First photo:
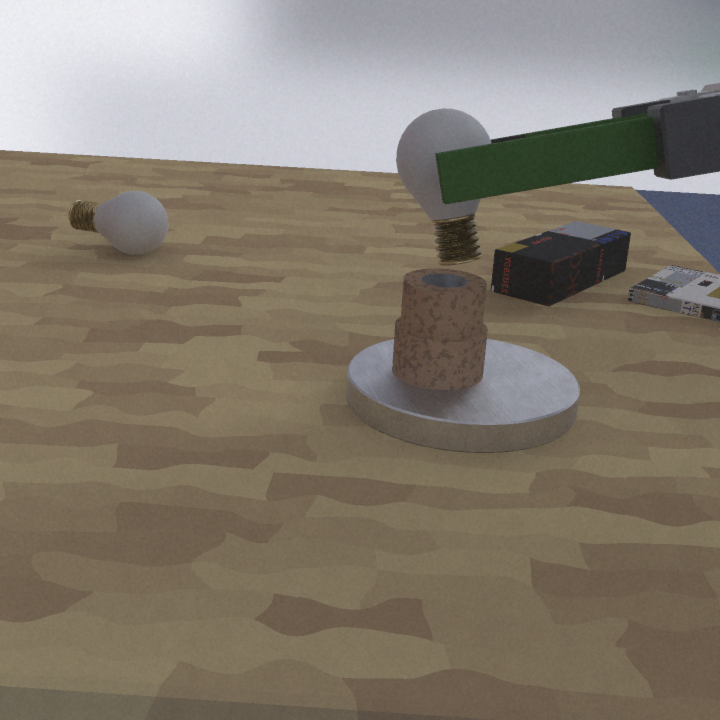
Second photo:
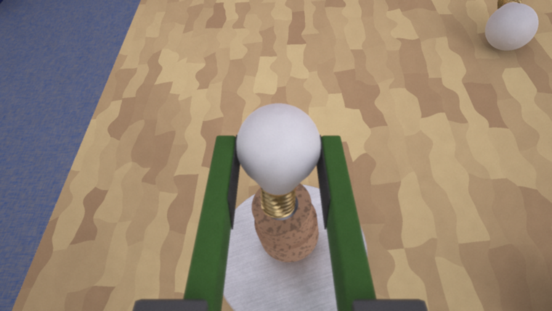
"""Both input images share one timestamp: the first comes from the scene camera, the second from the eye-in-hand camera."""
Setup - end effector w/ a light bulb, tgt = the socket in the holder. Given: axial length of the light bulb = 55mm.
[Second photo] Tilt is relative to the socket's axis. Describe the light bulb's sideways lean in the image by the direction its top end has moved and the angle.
Right, 11°
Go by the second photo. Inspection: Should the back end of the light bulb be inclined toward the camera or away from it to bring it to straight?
The back end should be inclined 11° toward the camera.
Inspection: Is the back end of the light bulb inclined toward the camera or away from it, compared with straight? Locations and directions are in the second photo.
The back end is inclined 11° away from the camera.
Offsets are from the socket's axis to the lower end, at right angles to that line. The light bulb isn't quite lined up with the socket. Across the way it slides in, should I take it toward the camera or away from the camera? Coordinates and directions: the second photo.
away
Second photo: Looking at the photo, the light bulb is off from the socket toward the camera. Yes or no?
Yes
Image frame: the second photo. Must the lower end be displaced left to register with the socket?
no
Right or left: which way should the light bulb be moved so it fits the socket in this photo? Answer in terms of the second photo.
right
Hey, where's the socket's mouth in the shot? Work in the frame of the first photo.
(445,280)
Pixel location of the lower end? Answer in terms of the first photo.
(460,261)
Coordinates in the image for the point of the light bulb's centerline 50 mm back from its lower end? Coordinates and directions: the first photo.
(439,124)
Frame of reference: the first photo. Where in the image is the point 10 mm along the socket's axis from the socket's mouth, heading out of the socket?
(447,254)
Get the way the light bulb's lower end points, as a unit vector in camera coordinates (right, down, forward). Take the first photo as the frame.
[0.17, 0.96, 0.22]
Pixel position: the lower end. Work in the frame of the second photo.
(278,205)
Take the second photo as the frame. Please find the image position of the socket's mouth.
(281,204)
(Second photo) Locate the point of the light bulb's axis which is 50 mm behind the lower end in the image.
(278,122)
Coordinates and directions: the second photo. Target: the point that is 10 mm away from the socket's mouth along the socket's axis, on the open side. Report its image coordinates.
(278,194)
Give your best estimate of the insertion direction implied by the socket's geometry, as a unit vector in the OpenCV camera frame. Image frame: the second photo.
[0.14, 0.58, 0.80]
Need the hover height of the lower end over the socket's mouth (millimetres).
7.9 mm
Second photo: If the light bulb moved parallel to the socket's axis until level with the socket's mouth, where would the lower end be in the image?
(280,212)
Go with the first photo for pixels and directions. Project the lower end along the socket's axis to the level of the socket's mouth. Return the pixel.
(458,281)
